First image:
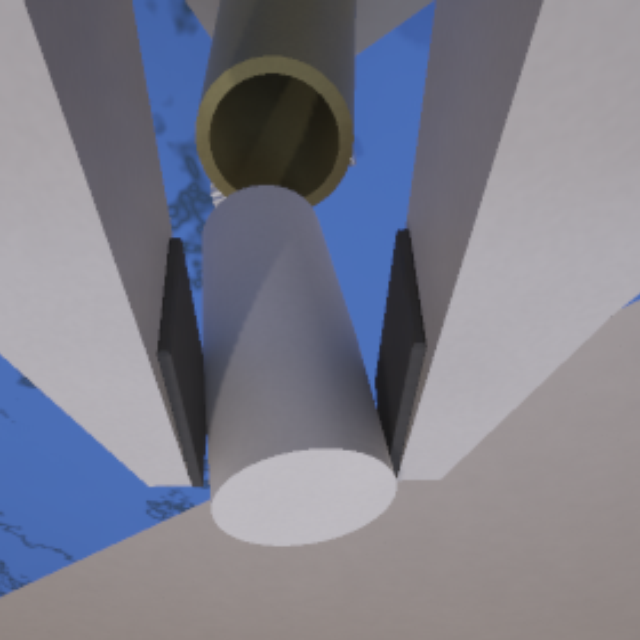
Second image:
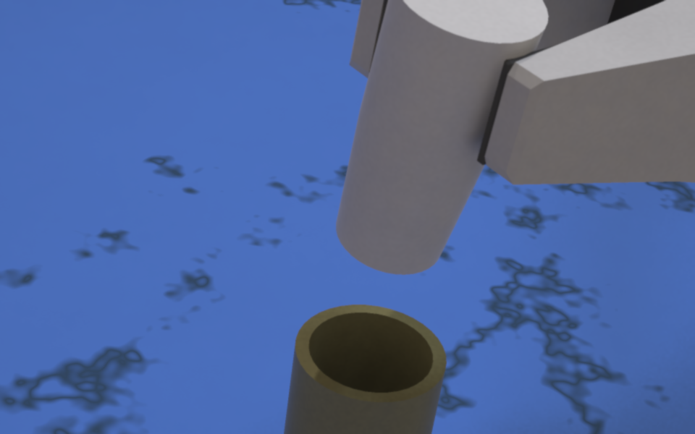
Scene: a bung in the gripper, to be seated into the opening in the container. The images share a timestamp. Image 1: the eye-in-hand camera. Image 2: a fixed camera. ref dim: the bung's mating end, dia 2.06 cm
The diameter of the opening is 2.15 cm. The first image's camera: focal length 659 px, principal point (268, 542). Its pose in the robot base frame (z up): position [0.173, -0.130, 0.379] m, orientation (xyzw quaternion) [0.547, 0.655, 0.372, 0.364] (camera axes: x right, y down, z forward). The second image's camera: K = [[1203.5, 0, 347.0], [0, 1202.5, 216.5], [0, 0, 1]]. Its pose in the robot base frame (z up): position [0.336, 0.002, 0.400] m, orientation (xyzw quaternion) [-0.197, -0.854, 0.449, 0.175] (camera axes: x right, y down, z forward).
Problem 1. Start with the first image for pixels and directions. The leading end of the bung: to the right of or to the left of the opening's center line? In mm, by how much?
left, 0.4 mm
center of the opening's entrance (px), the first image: (274, 144)
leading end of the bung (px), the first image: (261, 240)
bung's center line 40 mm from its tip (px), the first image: (298, 465)
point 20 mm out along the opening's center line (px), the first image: (265, 225)
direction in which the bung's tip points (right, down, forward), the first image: [-0.12, -0.89, 0.45]
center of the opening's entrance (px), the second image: (371, 350)
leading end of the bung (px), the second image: (389, 235)
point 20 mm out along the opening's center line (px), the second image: (387, 255)
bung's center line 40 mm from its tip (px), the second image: (460, 28)
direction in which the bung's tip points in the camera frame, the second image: [-0.23, 0.73, 0.65]
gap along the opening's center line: 23.6 mm
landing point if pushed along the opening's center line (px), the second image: (369, 349)
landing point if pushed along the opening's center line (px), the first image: (271, 143)
